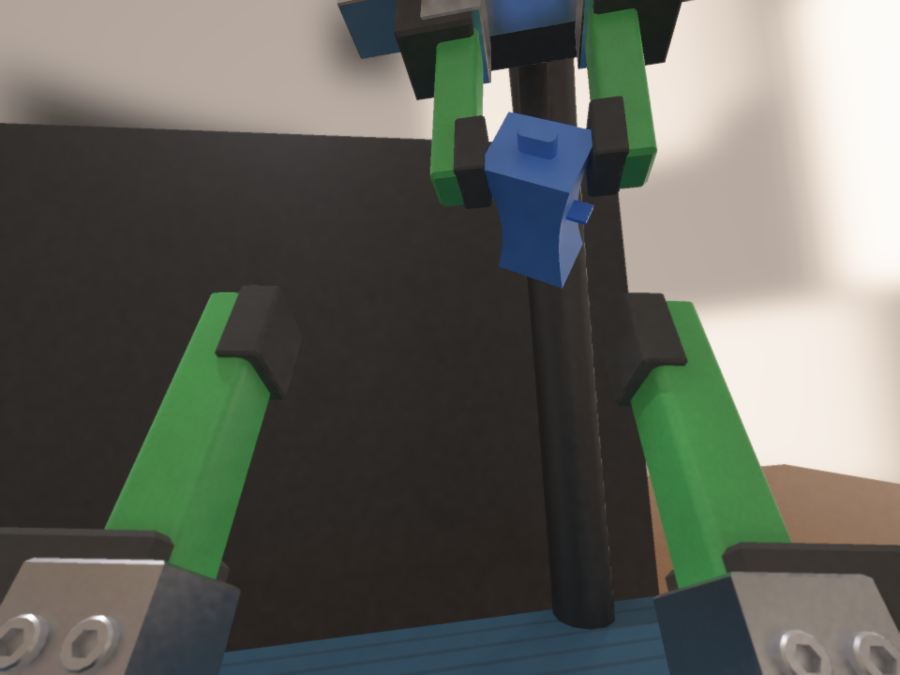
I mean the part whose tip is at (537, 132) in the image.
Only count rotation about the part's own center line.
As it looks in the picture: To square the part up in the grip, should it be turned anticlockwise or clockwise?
anticlockwise

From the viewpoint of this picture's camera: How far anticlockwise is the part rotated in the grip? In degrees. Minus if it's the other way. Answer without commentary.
-25

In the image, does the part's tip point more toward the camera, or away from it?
toward

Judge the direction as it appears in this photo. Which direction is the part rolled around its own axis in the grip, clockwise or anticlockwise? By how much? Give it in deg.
25° clockwise
